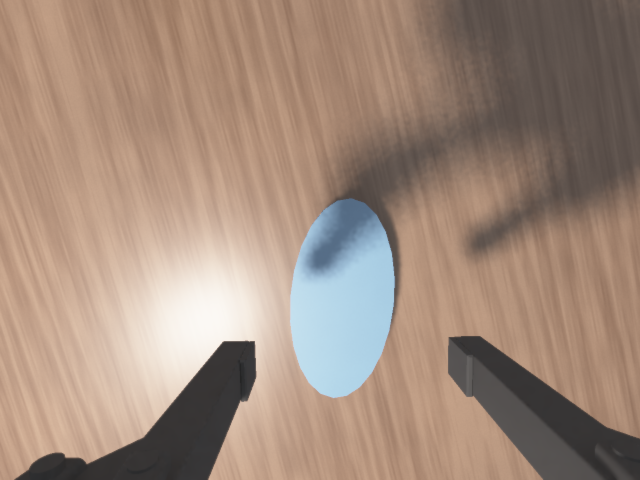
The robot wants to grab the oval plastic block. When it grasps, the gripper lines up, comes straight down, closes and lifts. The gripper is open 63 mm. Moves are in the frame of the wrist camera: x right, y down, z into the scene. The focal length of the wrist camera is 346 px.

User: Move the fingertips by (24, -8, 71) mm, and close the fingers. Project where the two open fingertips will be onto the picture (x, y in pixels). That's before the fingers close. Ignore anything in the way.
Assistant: (325, 297) and (443, 295)

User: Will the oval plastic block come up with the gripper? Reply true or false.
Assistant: false
